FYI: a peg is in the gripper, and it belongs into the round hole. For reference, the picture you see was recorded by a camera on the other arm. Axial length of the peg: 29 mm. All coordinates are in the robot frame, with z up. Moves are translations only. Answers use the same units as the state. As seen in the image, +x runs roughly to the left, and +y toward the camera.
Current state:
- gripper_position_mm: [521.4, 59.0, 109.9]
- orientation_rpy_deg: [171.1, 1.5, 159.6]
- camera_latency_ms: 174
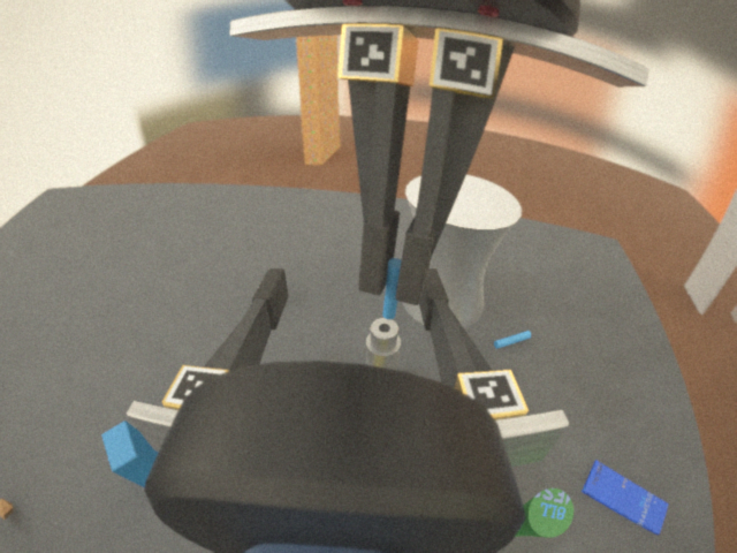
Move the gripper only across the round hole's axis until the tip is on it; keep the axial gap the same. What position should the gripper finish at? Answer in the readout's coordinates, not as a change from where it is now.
[522.1, 51.4, 109.9]
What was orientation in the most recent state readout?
[171.1, 1.5, 159.6]
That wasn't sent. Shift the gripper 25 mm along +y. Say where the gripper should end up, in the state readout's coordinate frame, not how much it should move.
[521.4, 84.0, 109.9]
